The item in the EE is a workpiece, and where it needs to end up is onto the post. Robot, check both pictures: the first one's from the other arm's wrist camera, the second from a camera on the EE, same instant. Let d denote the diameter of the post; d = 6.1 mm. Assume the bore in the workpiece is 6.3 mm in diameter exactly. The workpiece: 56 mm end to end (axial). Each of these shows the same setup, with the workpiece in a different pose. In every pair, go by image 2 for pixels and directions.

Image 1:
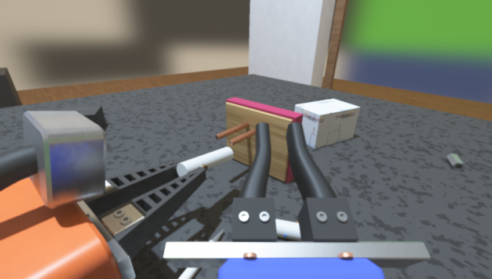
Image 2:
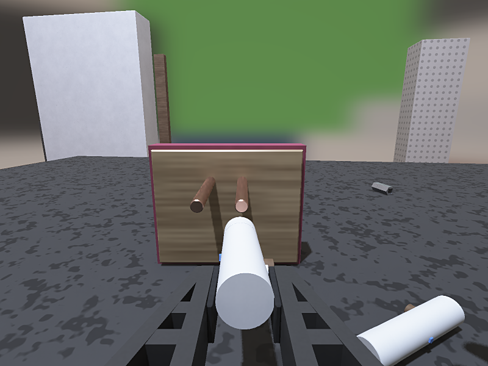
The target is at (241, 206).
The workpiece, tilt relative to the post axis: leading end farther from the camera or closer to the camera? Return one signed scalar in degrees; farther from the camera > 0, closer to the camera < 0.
+8
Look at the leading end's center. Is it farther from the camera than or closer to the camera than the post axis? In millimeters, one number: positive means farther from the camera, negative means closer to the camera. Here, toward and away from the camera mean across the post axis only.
+10.8
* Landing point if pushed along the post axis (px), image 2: (240, 229)

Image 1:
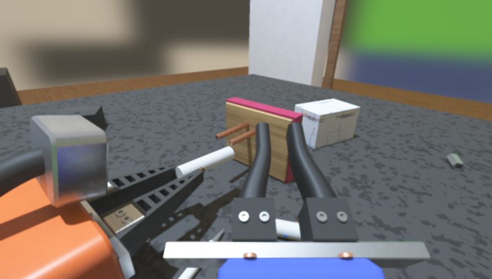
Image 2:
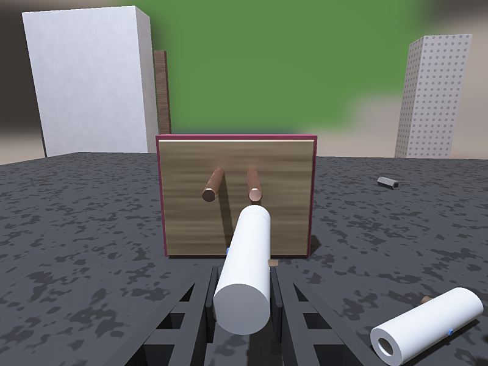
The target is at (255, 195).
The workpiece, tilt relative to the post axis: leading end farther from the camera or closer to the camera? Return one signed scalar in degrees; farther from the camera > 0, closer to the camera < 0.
+1
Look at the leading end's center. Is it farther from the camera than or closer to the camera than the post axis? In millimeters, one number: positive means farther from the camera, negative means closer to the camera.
+10.6
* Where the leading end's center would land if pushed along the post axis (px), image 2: (254, 219)

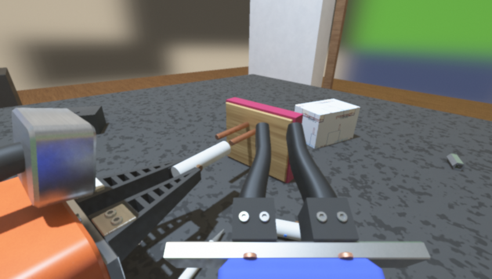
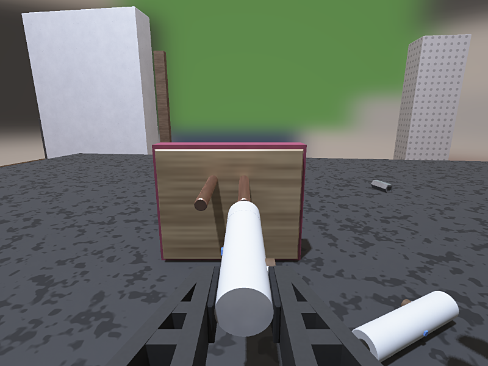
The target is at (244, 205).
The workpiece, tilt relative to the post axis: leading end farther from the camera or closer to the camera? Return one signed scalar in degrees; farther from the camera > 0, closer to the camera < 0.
-2
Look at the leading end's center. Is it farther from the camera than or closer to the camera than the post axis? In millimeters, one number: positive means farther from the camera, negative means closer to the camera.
+2.4
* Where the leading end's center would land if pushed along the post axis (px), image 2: (243, 210)

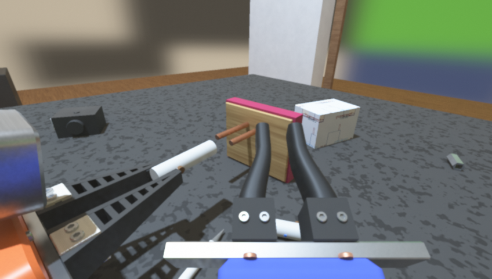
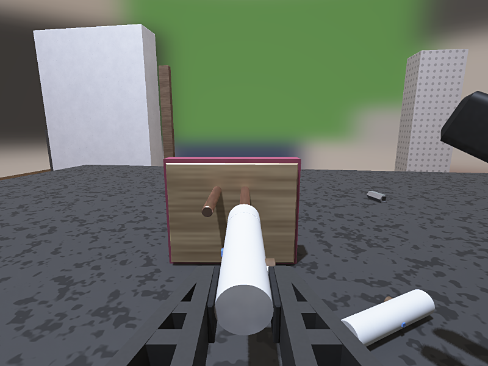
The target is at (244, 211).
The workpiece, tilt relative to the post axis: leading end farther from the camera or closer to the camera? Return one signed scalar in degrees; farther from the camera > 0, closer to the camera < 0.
-2
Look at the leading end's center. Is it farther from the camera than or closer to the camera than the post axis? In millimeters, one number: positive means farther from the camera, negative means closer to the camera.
-4.7
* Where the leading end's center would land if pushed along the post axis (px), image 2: (244, 203)

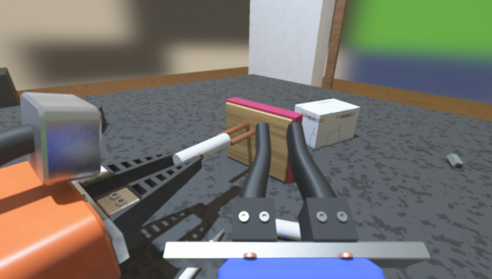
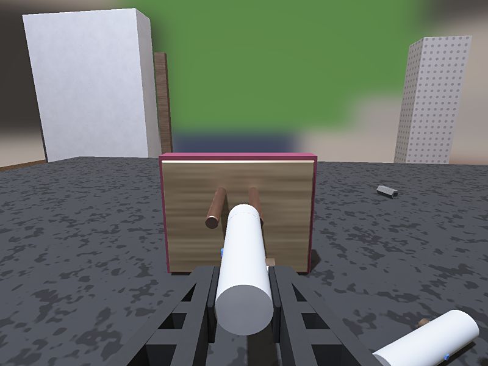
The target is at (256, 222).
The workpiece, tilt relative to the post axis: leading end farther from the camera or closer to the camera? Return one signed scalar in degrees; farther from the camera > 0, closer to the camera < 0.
0
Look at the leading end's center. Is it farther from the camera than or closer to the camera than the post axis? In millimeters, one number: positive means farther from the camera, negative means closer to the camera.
-2.4
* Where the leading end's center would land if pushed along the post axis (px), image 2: (243, 218)

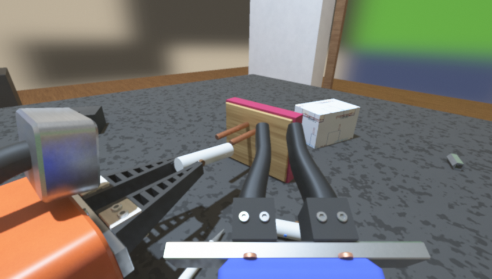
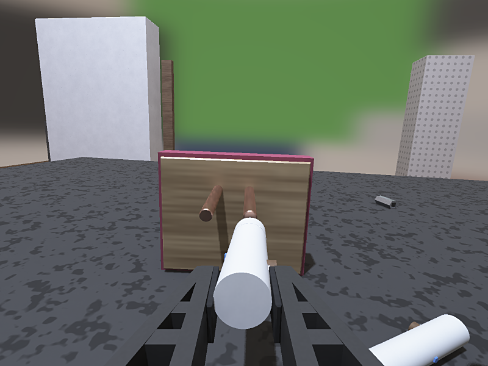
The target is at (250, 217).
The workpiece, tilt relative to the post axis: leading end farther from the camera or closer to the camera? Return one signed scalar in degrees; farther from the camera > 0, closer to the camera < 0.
+7
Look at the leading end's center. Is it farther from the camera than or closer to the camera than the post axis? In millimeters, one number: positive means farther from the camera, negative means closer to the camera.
+6.2
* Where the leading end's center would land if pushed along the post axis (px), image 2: (249, 230)
